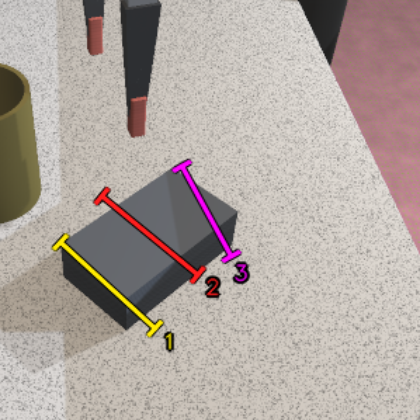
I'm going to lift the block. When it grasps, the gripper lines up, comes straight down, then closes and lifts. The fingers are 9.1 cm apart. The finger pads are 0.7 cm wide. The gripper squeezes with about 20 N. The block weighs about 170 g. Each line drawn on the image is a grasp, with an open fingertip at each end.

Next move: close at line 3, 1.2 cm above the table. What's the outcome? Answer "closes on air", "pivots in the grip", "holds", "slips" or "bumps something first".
slips
